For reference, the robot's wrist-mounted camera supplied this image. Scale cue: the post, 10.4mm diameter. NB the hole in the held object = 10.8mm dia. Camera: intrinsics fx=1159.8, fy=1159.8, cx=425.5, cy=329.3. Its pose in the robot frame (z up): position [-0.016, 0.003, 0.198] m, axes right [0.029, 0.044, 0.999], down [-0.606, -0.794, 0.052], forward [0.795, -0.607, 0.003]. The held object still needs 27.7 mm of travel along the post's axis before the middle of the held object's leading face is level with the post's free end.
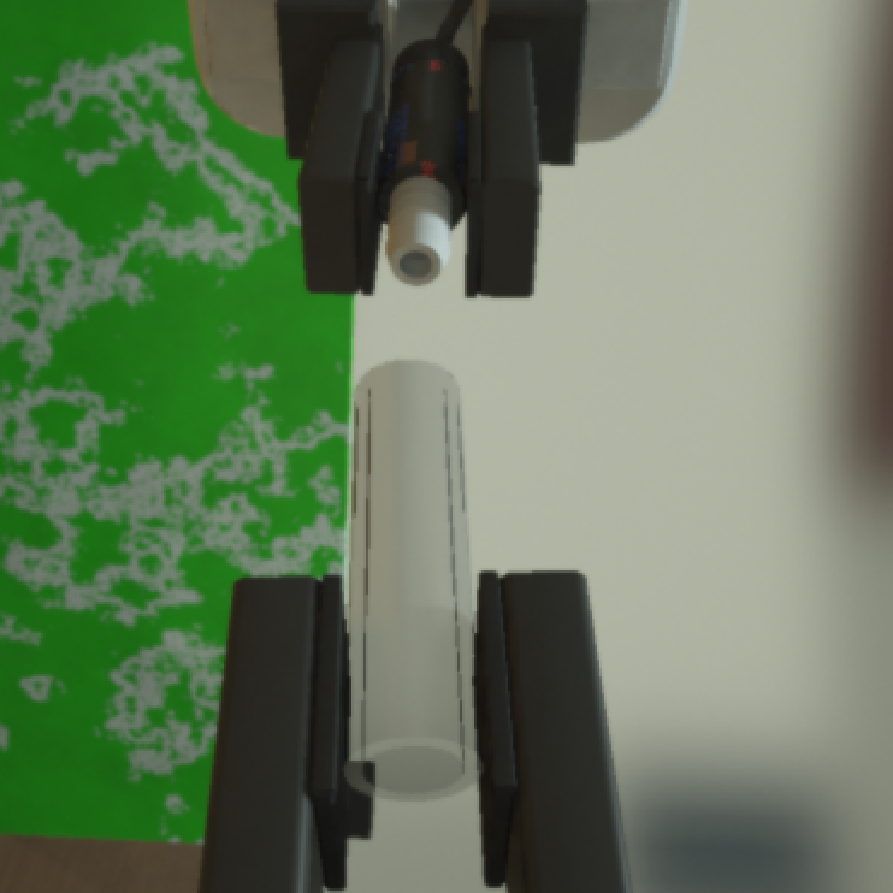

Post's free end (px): [416, 264]

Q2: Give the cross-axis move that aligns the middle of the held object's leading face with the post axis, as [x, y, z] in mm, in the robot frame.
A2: [0.0, 2.9, -0.2]

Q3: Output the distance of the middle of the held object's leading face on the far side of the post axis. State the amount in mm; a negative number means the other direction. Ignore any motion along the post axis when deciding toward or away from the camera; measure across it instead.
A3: 2.9

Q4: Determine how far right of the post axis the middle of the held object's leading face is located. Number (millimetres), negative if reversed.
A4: 0.2
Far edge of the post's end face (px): [414, 285]

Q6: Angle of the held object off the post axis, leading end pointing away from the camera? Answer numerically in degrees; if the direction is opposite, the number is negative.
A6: -6

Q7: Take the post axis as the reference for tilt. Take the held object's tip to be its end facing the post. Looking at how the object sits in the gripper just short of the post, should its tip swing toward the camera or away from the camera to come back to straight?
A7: Its tip should swing 6° away from the camera.
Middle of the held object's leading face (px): [407, 395]
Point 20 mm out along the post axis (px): [409, 344]

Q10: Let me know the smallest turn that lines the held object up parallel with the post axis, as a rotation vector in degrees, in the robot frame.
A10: [0, -4, -6]
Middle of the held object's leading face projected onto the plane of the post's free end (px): [416, 280]

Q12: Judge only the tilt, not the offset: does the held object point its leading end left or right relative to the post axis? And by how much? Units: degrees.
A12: 4° left
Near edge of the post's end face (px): [417, 243]
